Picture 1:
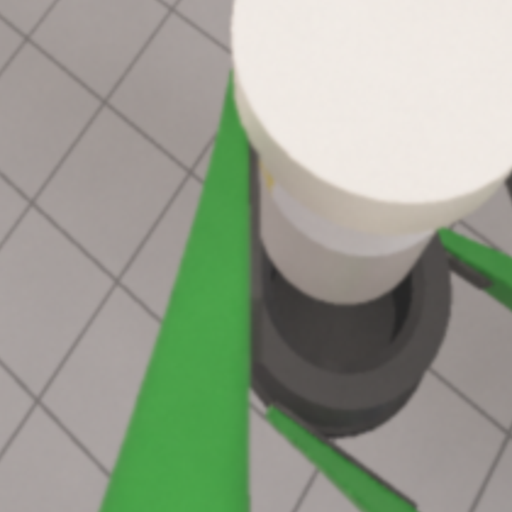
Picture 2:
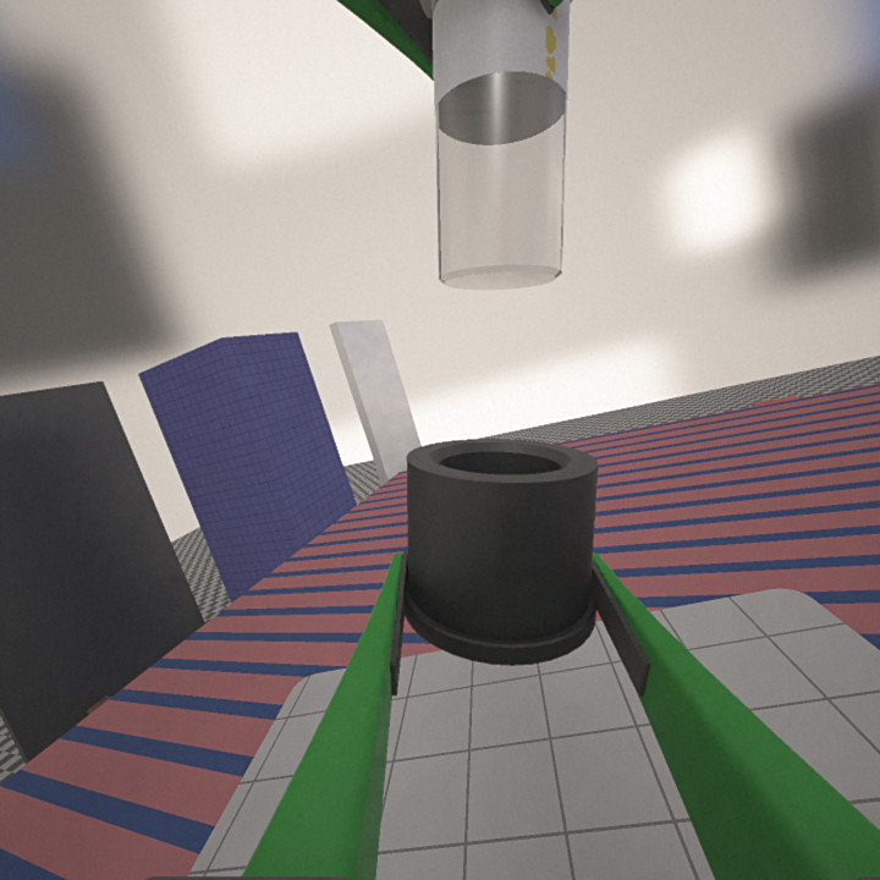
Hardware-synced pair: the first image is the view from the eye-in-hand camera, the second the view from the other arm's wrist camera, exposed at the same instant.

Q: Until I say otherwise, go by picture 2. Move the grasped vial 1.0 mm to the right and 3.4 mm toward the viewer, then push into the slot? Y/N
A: Yes. It's already straight, so go ahead.
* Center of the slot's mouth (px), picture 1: (342, 274)
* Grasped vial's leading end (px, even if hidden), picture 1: (339, 208)
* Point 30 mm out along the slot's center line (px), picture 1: (357, 230)
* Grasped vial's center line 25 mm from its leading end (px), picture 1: (354, 157)
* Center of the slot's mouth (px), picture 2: (499, 455)
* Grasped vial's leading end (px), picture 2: (499, 282)
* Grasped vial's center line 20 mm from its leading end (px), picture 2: (499, 179)
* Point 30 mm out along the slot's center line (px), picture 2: (502, 313)
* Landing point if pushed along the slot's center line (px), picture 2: (495, 452)
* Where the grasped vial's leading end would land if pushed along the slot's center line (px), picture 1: (324, 266)
